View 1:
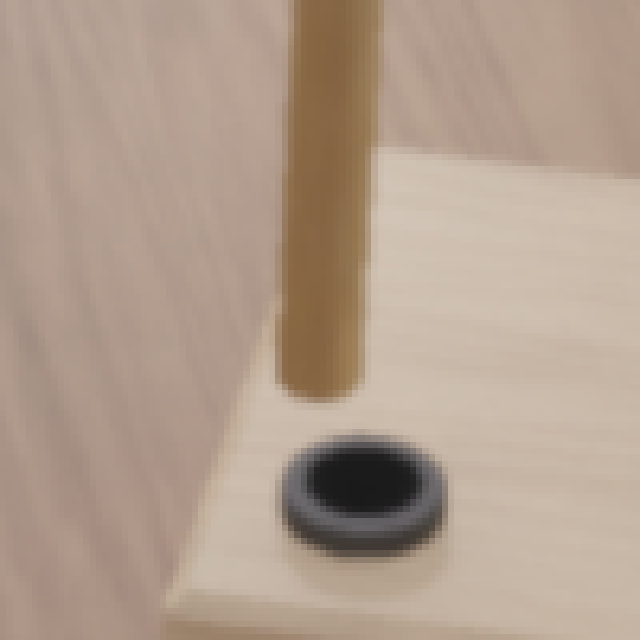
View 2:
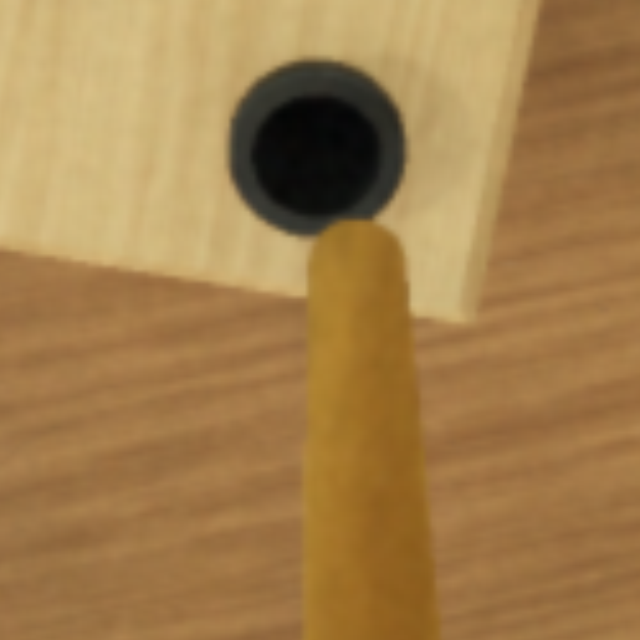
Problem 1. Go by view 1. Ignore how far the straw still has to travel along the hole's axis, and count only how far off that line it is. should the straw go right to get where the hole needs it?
yes
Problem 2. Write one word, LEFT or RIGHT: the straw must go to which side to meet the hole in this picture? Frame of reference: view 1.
RIGHT
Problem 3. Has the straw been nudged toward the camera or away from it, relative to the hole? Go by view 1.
Toward it
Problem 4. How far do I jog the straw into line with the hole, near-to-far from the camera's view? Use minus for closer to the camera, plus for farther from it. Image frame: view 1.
+3 mm
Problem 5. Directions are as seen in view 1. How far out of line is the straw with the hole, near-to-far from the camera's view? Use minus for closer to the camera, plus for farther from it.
-3 mm
